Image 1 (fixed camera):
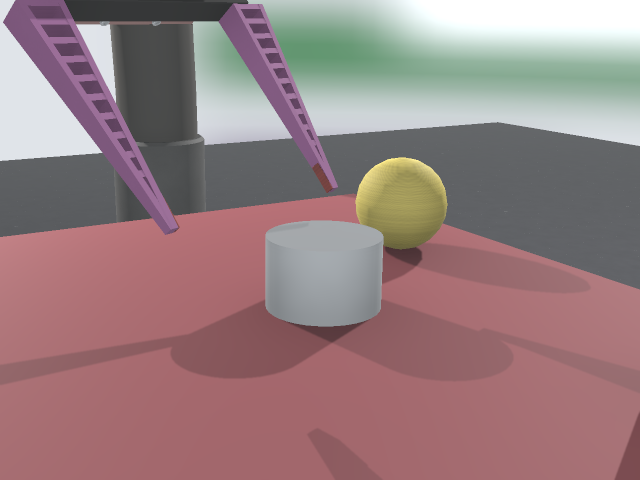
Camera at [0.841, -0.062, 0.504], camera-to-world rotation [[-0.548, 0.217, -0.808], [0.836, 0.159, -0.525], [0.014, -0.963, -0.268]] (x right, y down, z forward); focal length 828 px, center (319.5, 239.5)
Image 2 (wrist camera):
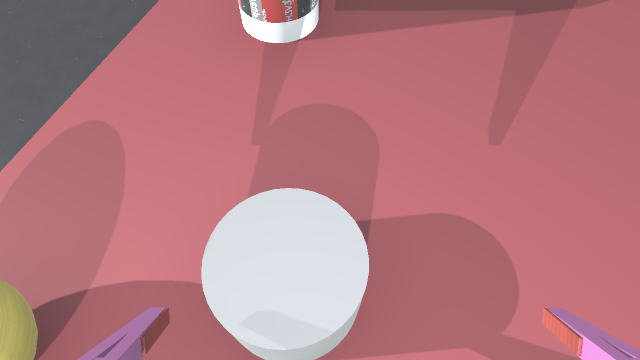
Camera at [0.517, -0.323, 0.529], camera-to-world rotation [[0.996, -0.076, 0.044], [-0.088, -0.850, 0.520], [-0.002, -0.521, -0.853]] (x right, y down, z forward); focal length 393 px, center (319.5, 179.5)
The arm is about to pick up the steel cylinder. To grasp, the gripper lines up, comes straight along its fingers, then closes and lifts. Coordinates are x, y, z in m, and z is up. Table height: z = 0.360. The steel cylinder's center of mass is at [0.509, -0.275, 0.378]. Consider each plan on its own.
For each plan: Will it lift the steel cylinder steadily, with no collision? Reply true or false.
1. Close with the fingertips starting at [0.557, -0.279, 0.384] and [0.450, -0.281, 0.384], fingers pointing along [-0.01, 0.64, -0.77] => true
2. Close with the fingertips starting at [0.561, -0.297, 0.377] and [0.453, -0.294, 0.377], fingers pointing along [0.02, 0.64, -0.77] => false
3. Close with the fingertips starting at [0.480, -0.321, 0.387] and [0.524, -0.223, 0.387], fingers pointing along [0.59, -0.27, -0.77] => true
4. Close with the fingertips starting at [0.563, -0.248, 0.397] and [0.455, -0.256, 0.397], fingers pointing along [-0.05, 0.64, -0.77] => false
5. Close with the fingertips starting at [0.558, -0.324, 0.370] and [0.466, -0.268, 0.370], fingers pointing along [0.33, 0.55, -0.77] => false
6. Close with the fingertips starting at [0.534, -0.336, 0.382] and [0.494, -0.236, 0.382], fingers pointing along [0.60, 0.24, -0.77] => true
